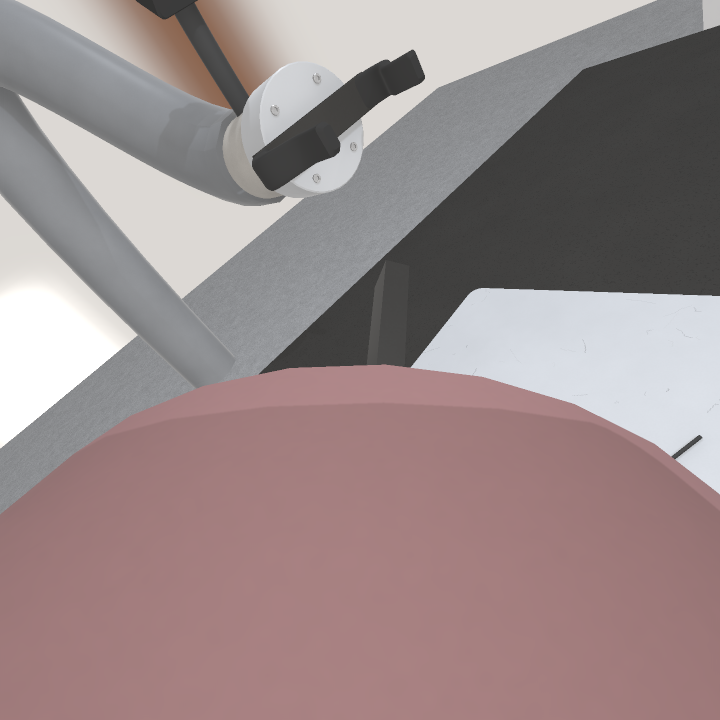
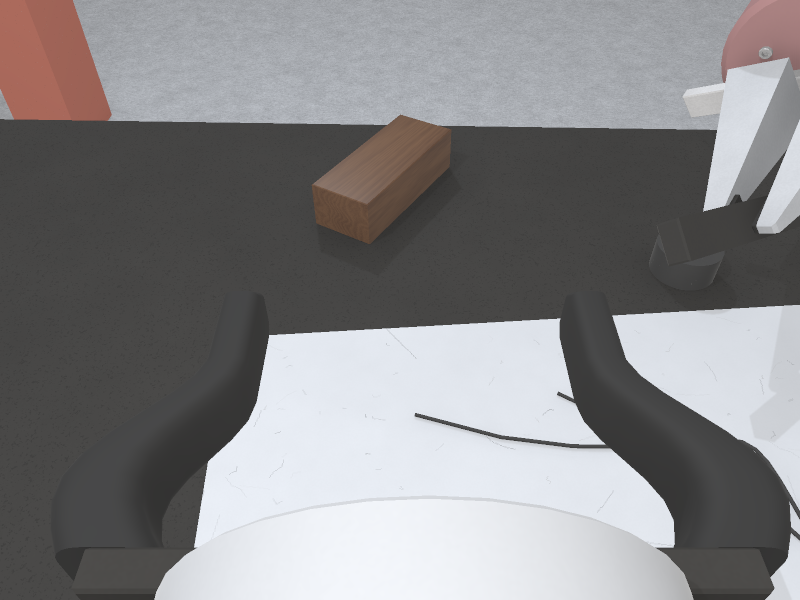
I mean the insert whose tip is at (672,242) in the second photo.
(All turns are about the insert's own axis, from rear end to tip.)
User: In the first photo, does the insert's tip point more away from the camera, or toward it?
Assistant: away
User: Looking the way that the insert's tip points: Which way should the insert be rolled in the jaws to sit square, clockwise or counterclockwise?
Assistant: counterclockwise
